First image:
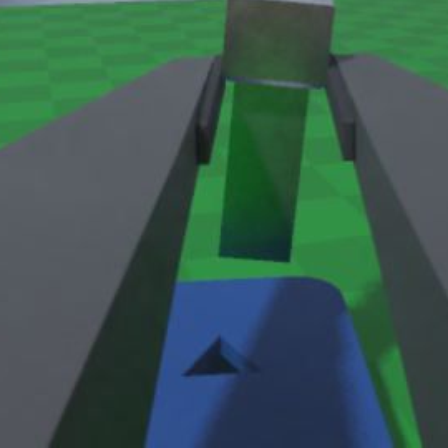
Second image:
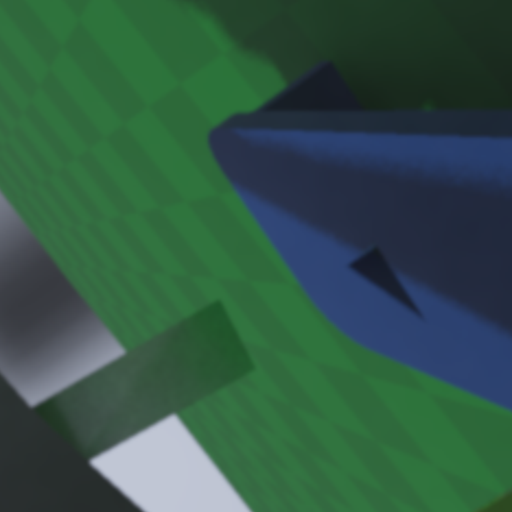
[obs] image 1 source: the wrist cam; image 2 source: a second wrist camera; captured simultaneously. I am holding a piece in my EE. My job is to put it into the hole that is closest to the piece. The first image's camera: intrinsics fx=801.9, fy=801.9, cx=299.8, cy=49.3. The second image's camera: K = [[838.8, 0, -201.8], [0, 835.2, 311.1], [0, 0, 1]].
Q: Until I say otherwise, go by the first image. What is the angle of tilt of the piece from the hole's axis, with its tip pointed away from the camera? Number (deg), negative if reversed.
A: 0

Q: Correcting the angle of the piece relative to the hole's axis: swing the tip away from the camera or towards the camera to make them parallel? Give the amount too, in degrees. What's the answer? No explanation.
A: 0 deg

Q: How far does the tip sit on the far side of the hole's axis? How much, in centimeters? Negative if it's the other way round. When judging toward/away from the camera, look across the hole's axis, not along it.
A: +0.2

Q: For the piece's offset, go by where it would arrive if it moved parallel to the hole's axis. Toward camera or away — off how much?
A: 2 mm away from the camera.

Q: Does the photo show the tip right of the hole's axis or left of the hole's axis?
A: Right

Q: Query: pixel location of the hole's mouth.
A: [221, 359]

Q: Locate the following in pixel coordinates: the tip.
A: [254, 250]

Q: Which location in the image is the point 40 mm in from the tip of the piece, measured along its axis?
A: [276, 34]

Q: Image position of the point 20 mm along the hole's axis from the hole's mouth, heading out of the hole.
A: [220, 259]

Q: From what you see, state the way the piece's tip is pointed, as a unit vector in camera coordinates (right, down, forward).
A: [-0.11, 0.97, 0.21]

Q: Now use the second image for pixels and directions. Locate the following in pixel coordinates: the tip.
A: [225, 326]

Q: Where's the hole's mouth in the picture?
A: [380, 276]

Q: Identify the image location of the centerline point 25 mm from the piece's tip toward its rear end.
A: [74, 412]

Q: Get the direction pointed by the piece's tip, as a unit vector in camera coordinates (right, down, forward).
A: [0.84, -0.52, -0.15]

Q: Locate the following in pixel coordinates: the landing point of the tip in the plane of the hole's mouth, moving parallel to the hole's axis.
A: [350, 240]

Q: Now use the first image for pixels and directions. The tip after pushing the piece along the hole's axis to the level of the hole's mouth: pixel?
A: [254, 352]

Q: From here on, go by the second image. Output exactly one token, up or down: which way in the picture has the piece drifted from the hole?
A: up

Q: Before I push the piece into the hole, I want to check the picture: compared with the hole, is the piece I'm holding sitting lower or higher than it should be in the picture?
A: higher
